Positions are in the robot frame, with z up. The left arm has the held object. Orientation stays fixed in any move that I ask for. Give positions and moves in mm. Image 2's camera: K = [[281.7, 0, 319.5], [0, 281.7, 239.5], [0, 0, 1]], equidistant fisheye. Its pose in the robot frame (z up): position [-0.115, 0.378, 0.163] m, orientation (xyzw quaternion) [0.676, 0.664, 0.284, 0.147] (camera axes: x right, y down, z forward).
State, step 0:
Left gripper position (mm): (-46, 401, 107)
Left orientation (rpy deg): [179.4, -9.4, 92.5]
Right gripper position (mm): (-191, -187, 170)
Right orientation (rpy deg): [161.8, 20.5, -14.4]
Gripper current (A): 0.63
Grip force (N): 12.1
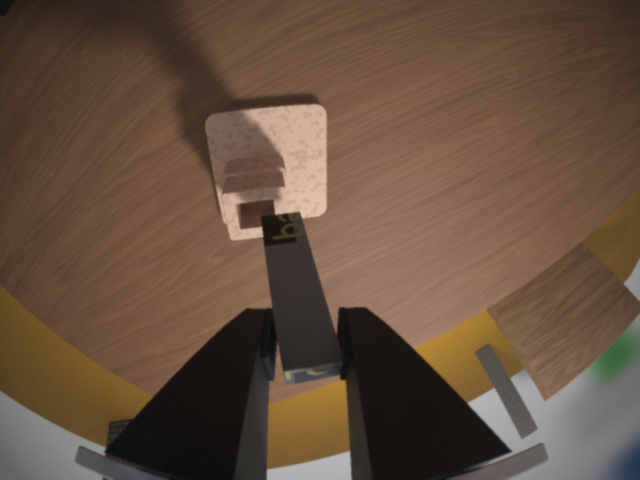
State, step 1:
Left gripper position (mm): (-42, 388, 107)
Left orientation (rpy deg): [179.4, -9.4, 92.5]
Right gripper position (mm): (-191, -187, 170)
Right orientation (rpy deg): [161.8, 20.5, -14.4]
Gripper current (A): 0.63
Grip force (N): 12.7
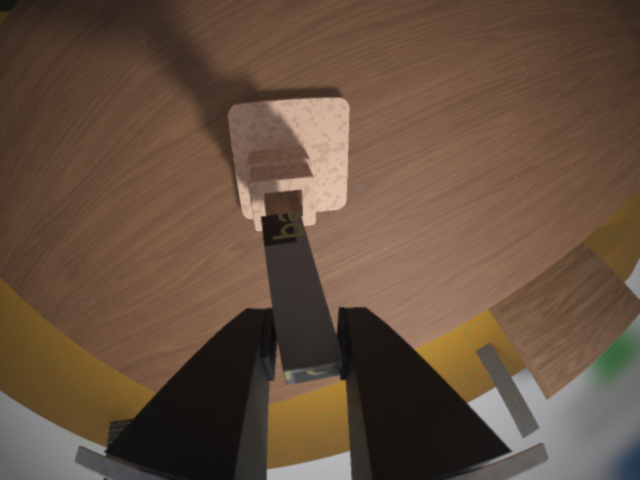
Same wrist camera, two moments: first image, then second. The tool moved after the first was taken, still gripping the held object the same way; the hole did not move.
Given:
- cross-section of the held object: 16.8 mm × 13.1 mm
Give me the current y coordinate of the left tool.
388

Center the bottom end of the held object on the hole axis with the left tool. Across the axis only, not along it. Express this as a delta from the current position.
(-3, 2, 0)
